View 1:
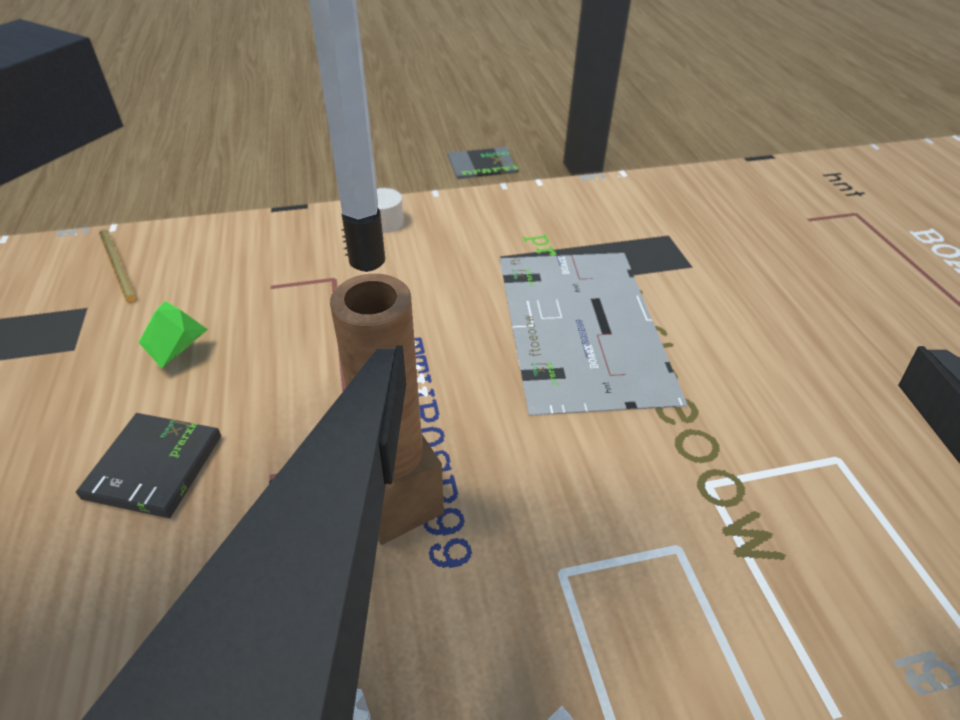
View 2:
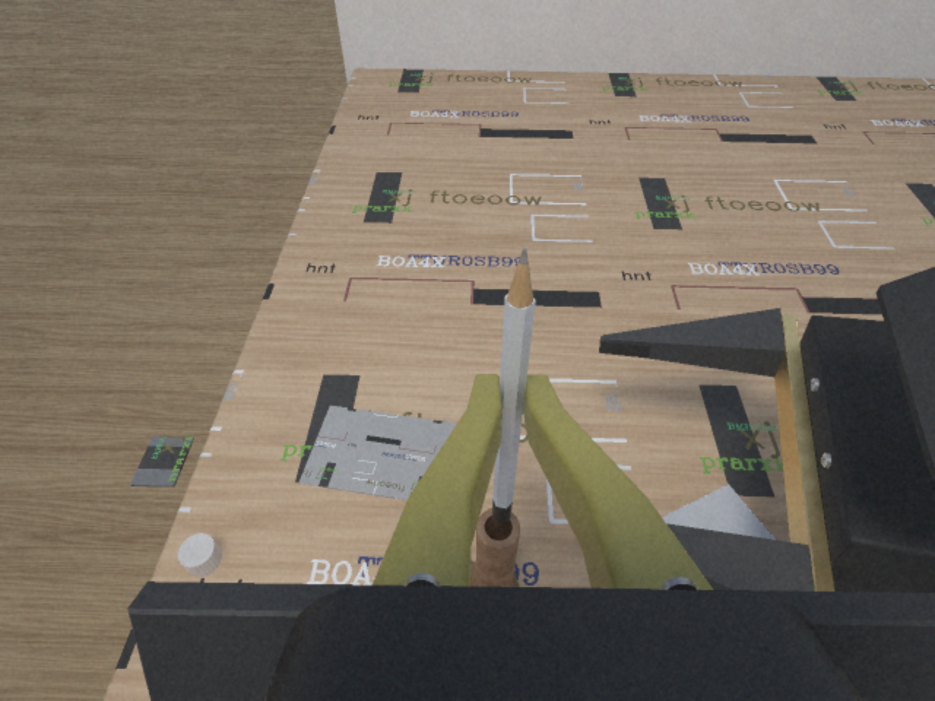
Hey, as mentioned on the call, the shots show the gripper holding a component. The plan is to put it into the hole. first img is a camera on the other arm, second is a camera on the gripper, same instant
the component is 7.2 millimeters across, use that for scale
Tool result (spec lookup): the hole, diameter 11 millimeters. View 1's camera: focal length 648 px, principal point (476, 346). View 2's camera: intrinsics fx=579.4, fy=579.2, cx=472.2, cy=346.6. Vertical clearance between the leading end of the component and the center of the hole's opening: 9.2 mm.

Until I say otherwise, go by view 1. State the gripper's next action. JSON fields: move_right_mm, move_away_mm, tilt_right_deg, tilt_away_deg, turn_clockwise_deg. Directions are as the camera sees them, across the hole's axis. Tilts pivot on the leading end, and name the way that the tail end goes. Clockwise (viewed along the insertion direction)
{"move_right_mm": -0.3, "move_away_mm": 0.7, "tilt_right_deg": 0, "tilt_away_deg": 0, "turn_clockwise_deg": 0}
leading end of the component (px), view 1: (367, 263)
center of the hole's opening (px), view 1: (370, 297)
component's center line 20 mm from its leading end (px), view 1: (355, 172)
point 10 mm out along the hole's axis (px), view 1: (365, 258)
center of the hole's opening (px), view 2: (498, 527)
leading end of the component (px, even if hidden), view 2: (501, 515)
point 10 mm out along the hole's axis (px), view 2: (499, 515)
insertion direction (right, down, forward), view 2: [0.00, 0.67, 0.74]
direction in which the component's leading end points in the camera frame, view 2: [0.00, 0.67, 0.75]
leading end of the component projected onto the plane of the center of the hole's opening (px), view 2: (500, 526)
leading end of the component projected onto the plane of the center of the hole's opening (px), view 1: (372, 299)
